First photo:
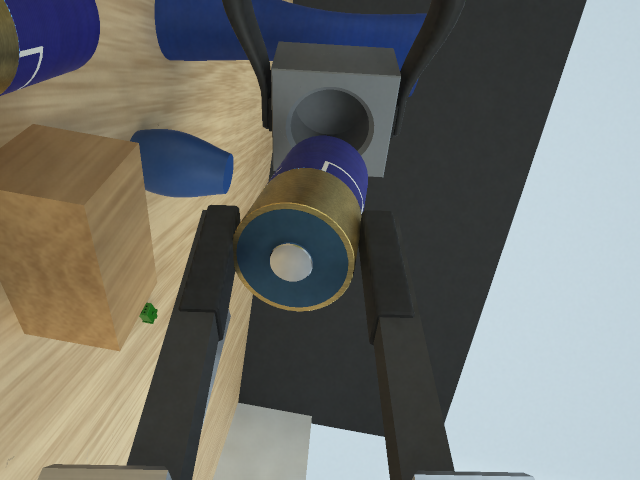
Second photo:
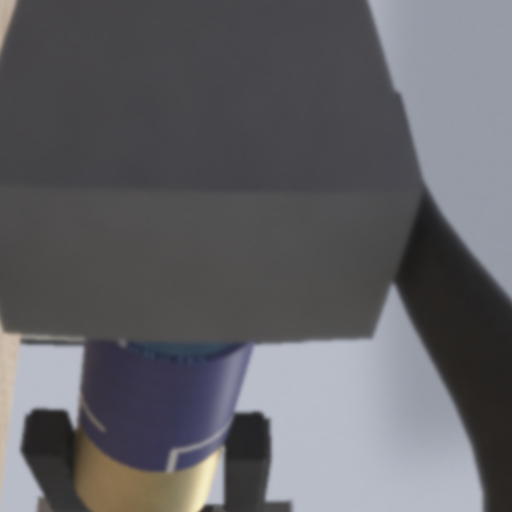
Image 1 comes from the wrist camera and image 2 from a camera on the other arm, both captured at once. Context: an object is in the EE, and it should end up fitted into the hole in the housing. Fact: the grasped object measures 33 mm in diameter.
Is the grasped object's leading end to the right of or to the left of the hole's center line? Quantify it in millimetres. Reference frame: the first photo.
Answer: Left, 1.6 mm
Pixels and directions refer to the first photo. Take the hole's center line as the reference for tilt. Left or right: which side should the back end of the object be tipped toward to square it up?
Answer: Right
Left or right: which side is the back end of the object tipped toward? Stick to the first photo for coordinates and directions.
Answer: Left
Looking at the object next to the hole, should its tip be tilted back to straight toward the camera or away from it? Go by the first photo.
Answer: Its tip should be tilted back toward the camera.
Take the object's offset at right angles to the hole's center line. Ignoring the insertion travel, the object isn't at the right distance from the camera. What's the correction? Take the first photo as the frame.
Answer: Bring it closer to the camera.
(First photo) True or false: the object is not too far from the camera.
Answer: False
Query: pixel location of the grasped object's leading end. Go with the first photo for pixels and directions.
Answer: (324, 178)
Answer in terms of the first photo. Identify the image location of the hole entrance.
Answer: (329, 129)
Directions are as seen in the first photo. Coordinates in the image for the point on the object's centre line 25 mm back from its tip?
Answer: (313, 205)
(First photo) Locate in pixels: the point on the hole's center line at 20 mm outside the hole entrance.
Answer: (329, 154)
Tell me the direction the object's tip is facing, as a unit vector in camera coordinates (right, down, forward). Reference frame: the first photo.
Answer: [0.16, -0.47, 0.87]
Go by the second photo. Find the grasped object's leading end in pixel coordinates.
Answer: (176, 298)
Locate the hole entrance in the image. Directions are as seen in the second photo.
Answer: (184, 209)
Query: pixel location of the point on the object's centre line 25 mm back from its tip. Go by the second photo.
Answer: (160, 382)
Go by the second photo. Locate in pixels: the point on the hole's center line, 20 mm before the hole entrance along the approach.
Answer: (184, 283)
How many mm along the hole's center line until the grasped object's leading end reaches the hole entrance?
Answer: 30.8 mm
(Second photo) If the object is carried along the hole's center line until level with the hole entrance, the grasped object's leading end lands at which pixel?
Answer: (176, 190)
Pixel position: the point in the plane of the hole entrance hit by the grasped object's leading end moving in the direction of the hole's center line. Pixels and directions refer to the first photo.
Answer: (325, 138)
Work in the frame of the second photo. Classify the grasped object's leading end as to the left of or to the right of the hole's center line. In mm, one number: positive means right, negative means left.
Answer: -1.3
